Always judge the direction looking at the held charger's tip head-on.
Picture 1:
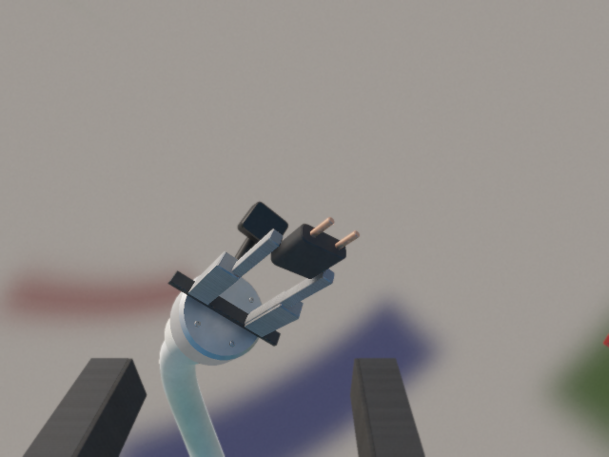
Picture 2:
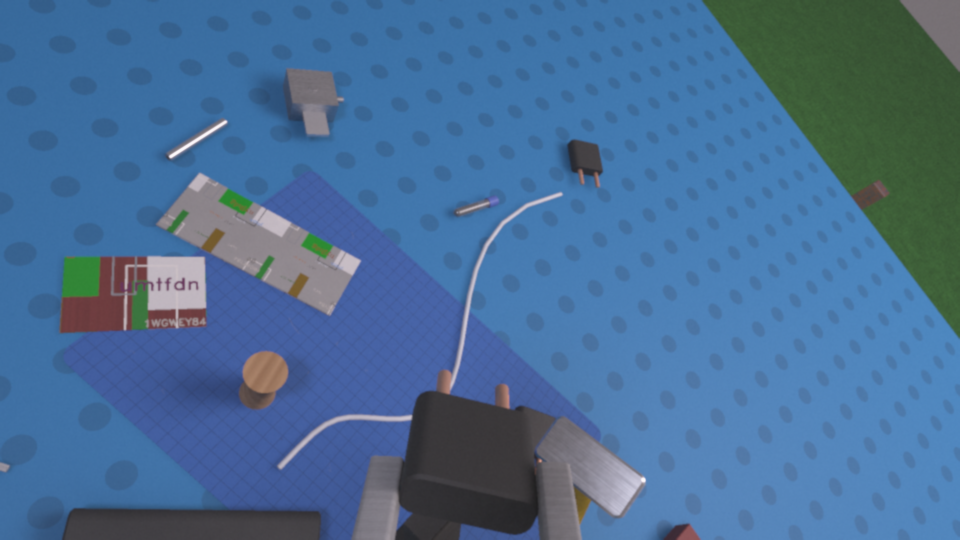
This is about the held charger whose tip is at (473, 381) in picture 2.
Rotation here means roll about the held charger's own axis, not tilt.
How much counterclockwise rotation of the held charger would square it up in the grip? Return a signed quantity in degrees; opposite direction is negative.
-14
